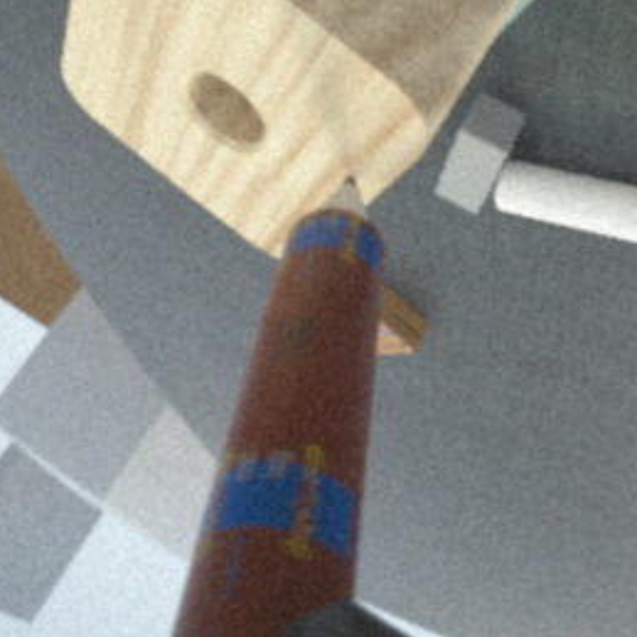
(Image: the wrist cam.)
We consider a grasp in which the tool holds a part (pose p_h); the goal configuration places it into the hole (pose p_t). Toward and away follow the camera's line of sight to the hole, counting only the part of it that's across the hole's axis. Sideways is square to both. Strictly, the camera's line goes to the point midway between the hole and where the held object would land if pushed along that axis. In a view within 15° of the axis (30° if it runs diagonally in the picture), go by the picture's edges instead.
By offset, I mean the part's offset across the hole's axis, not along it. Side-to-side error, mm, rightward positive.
29.3 mm
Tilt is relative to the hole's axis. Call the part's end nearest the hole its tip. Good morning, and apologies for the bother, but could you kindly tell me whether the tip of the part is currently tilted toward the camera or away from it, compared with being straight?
Away
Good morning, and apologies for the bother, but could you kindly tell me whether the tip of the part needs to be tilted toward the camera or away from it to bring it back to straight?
Toward
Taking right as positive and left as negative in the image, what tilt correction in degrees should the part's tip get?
7°
